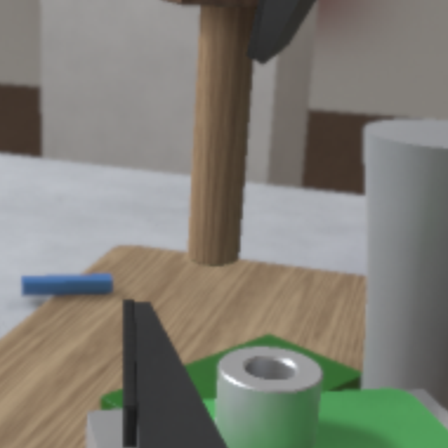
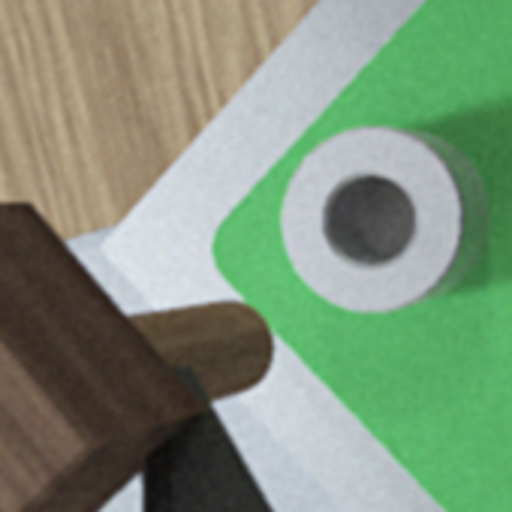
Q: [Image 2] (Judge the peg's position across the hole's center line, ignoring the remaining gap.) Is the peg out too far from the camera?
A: Yes
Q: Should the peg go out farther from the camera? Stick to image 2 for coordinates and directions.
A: No
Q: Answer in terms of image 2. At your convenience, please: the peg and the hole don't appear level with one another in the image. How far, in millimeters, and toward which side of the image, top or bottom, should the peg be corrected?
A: Toward the top, 11.6 mm
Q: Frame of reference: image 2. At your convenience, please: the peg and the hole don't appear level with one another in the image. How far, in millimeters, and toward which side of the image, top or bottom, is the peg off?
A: Toward the bottom, 11.6 mm
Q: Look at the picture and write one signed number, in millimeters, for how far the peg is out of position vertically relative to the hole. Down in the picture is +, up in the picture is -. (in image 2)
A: +11.6 mm
